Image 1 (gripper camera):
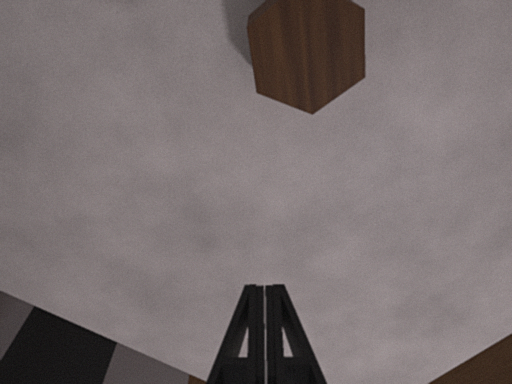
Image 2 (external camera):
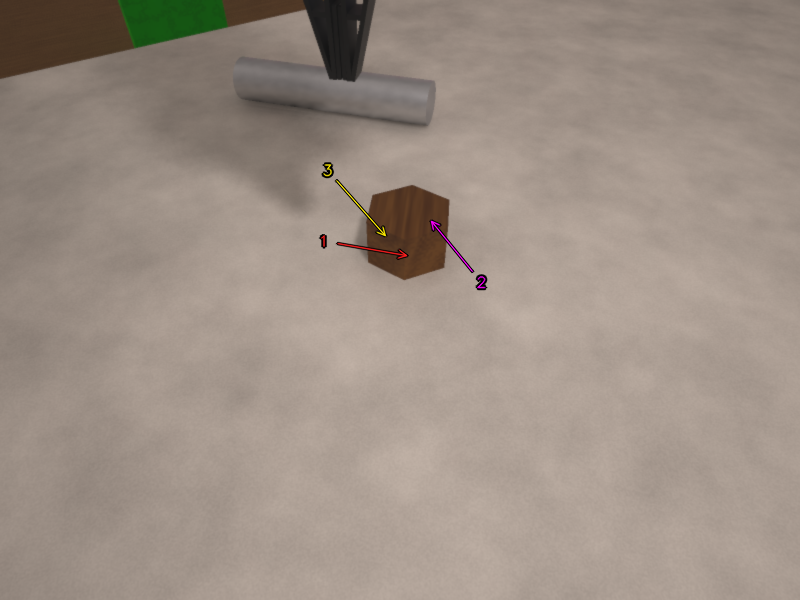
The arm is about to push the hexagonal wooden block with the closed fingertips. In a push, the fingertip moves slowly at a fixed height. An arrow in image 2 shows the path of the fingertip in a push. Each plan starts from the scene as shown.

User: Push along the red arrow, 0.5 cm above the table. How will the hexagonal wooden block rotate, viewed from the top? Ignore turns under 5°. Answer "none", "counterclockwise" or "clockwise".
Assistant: counterclockwise

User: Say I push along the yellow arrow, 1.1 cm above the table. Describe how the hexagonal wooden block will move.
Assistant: It slides, and turns counterclockwise by about 30° (seen from above).

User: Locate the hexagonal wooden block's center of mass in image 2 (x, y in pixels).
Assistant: (408, 231)
